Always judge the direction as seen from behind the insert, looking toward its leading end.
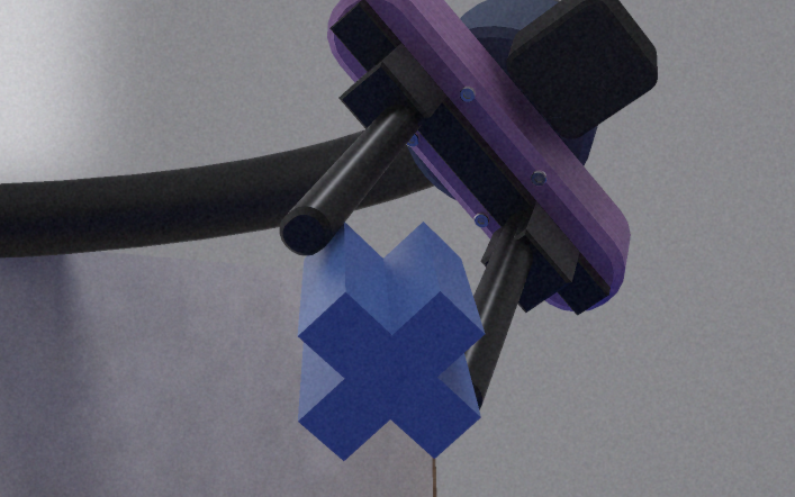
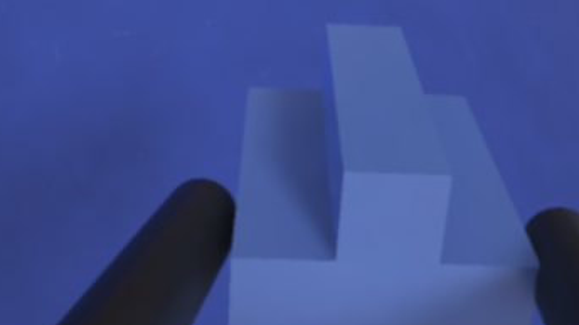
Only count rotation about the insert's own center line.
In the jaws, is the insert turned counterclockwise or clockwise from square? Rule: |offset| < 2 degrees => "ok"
clockwise

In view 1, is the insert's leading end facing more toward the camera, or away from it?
toward

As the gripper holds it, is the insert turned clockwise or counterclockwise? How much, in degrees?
3.0 degrees clockwise
